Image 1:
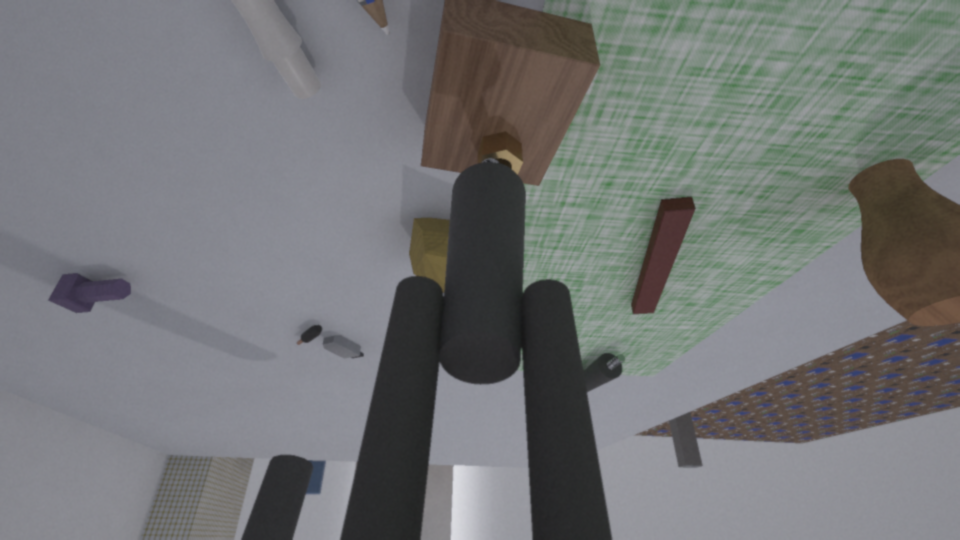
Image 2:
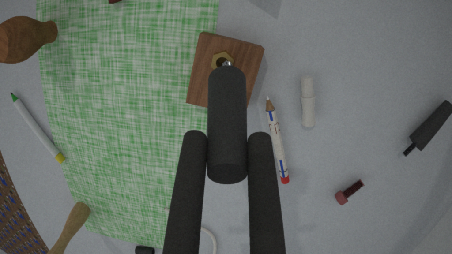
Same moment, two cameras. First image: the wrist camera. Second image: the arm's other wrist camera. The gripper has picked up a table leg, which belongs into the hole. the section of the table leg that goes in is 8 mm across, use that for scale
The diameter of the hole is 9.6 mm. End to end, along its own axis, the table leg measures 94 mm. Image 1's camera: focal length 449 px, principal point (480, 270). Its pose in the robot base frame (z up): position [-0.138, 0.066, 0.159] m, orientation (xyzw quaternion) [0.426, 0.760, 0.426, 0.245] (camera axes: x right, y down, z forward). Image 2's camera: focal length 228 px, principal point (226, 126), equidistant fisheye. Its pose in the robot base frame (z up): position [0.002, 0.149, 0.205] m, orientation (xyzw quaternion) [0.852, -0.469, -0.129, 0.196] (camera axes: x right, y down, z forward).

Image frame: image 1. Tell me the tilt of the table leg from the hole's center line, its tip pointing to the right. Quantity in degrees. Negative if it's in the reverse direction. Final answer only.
1.3
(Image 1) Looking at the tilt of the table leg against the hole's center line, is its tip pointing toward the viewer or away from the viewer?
Away
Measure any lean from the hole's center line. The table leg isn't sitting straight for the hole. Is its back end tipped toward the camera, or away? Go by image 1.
Toward
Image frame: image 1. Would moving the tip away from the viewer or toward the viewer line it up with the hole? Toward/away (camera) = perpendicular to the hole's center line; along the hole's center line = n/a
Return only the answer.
Away
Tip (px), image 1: (490, 167)
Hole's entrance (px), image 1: (499, 167)
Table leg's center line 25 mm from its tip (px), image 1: (488, 200)
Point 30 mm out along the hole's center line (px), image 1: (500, 229)
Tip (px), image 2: (227, 65)
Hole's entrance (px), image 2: (222, 63)
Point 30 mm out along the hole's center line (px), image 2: (219, 72)
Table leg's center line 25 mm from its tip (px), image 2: (227, 84)
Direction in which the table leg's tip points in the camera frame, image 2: [0.00, -0.72, 0.69]
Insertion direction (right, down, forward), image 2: [0.03, -0.46, 0.89]
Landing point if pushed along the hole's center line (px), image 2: (227, 64)
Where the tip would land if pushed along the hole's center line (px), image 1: (490, 164)
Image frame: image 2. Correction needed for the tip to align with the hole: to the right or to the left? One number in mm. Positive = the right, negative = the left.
-4
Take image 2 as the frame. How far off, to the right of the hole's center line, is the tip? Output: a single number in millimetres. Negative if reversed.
4
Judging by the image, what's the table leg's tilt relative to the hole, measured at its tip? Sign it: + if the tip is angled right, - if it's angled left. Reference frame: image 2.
-1.7°
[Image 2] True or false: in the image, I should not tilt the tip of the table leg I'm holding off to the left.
True
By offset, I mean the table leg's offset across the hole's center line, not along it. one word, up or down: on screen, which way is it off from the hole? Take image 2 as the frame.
down
